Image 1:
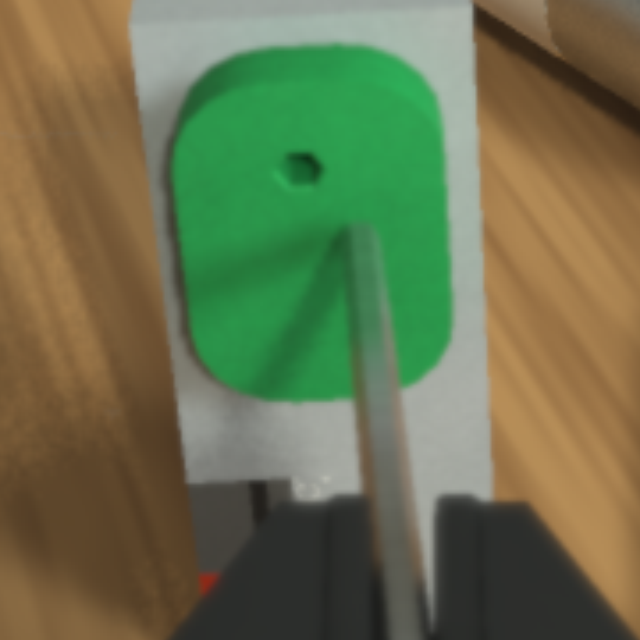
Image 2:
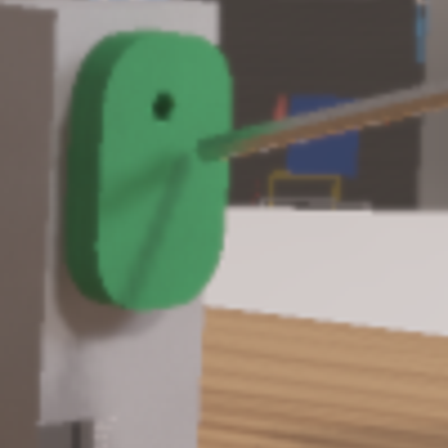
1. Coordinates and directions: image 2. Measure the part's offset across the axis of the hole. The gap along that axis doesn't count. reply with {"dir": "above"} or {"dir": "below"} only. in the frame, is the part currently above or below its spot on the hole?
{"dir": "below"}
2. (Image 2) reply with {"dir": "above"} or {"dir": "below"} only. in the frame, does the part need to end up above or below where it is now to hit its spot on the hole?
{"dir": "above"}
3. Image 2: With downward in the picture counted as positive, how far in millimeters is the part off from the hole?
+4.2 mm
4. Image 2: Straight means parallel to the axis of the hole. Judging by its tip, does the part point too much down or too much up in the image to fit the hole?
down
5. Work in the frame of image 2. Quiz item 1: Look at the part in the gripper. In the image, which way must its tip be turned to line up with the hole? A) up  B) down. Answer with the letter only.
A
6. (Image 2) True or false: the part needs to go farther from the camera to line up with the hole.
False
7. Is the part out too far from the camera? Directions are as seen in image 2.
Yes
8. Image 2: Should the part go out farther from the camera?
No
